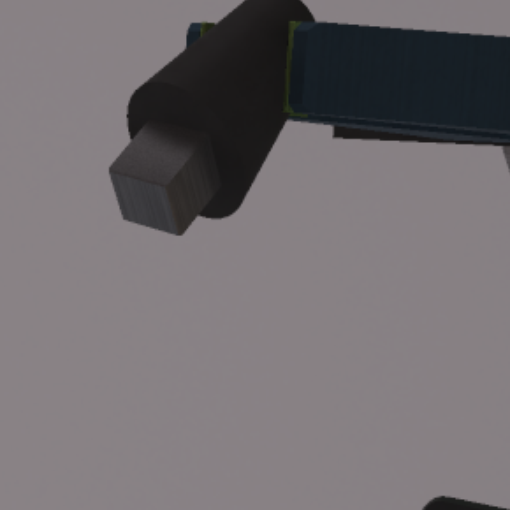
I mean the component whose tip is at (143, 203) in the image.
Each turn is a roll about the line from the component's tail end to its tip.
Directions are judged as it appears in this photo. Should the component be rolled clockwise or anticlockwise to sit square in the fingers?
Anticlockwise
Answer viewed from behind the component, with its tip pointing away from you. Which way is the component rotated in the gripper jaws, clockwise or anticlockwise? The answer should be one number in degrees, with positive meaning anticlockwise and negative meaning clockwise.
13
